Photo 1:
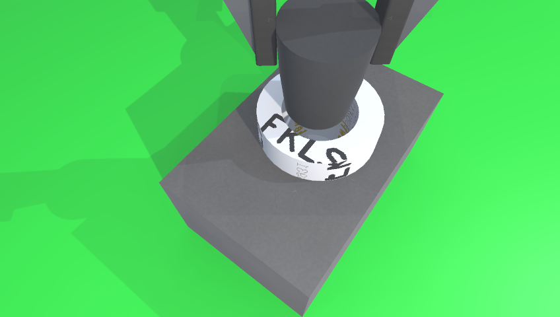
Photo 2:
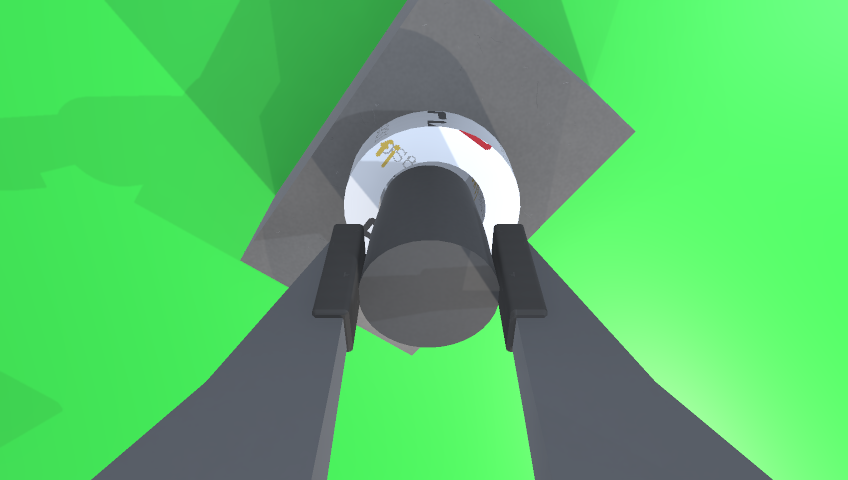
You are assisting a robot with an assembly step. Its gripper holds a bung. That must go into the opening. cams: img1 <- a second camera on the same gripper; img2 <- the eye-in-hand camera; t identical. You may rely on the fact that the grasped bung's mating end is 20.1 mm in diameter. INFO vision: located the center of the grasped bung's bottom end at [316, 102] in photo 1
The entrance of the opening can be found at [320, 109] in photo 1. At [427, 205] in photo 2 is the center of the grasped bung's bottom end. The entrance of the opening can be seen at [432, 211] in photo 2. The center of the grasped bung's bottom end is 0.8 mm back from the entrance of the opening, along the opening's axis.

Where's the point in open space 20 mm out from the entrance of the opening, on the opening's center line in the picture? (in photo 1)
[328, 50]

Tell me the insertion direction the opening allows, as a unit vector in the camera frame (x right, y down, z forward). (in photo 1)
[0.01, 0.52, 0.85]

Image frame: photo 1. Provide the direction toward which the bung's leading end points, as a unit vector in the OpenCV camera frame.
[0.01, 0.46, 0.89]

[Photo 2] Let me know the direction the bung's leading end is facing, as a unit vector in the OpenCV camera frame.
[0.00, -0.57, 0.82]

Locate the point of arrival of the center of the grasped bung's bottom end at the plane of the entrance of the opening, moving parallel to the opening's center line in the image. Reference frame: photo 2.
[427, 204]

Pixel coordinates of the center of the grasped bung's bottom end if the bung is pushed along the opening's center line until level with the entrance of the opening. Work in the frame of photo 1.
[316, 104]

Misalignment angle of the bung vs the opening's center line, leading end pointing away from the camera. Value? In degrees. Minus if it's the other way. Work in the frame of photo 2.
-4.0

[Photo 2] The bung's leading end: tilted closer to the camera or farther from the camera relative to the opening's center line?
closer

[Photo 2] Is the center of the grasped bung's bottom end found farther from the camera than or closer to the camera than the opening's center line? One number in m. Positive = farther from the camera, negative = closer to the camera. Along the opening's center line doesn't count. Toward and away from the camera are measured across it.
-0.0016

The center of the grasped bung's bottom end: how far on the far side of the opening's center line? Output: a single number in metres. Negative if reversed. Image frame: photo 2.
-0.0016

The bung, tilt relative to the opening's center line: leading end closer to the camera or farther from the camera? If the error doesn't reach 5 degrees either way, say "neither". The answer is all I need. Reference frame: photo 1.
neither

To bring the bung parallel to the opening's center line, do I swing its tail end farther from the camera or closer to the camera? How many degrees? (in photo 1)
farther, 4.0 degrees
